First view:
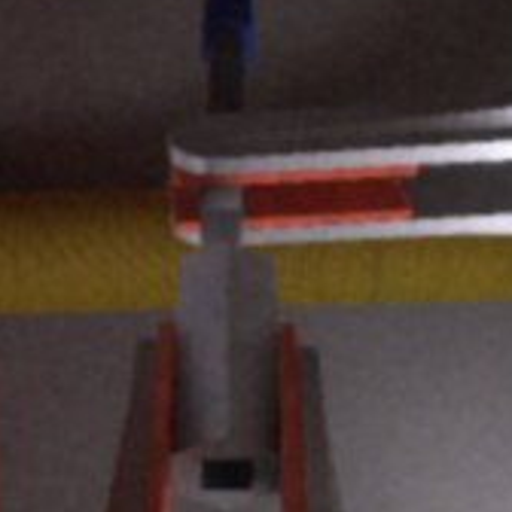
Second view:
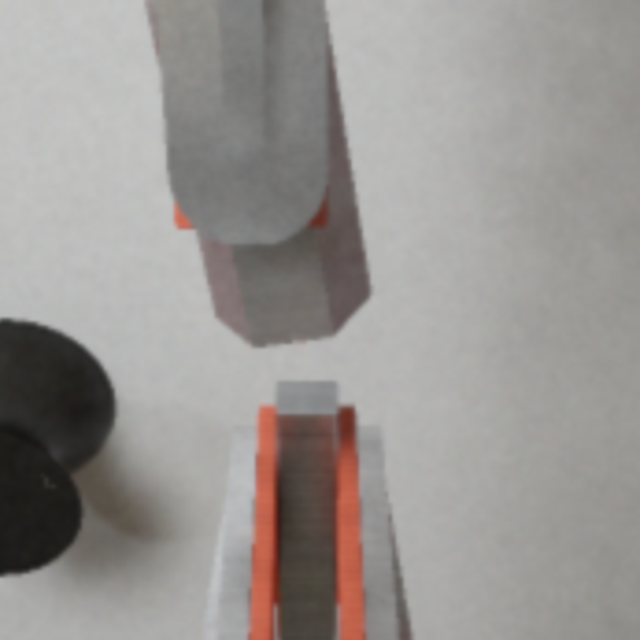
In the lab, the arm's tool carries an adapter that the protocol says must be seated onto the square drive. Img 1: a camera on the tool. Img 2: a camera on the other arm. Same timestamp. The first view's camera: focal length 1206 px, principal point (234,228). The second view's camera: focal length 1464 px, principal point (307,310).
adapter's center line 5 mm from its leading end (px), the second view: (285,264)

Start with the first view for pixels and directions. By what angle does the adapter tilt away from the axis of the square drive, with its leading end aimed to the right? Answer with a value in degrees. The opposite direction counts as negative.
-1.1

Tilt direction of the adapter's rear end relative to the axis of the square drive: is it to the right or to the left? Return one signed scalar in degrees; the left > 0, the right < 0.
-1.1
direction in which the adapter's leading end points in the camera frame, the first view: [-0.01, -0.70, 0.72]
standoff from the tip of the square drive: 10.8 mm

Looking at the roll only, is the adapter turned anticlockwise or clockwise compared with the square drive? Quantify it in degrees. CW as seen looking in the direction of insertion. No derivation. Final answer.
0.0°

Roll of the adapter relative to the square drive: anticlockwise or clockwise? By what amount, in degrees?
0.0°
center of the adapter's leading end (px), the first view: (226,277)
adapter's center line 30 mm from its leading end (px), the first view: (226,454)
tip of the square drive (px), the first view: (221,226)
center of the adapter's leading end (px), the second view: (294,308)
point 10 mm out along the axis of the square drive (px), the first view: (220,267)
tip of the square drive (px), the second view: (307,396)

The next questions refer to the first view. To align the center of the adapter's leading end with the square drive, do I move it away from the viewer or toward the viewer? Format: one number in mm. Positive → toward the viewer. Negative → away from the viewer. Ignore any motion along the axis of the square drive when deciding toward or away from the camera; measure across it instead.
1.2

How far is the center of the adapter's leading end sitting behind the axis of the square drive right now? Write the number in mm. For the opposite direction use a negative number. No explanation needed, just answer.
1.2
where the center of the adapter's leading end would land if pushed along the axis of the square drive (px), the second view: (294,401)
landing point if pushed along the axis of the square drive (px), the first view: (227,233)

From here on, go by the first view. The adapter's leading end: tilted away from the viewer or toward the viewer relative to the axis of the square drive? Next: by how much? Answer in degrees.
toward, 9.3°

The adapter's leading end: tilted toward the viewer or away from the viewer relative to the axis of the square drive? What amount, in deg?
toward, 9.3°

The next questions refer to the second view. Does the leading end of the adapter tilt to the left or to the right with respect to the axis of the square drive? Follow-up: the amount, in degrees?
right, 9.3°
